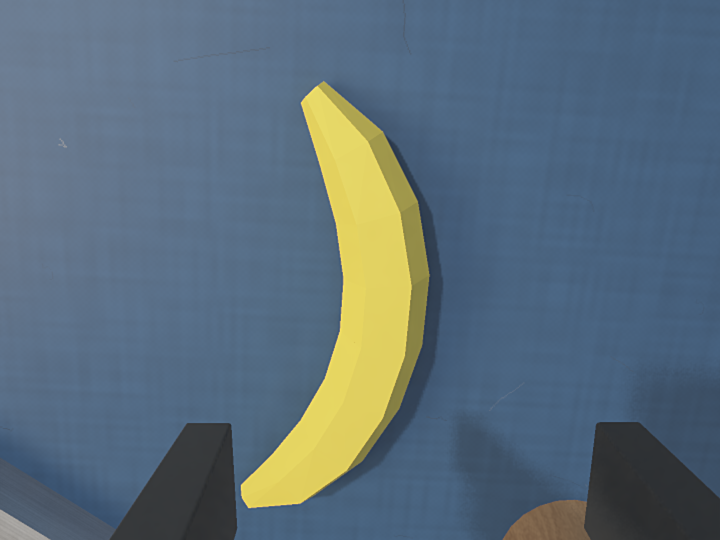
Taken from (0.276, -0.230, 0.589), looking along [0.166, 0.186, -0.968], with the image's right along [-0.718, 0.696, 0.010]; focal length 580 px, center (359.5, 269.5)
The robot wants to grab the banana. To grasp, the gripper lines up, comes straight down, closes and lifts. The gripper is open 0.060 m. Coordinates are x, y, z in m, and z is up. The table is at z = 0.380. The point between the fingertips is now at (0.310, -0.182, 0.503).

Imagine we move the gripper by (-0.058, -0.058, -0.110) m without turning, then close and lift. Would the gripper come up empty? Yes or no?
Yes

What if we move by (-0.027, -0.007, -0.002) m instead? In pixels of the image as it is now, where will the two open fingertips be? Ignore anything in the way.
(316, 340) and (684, 340)
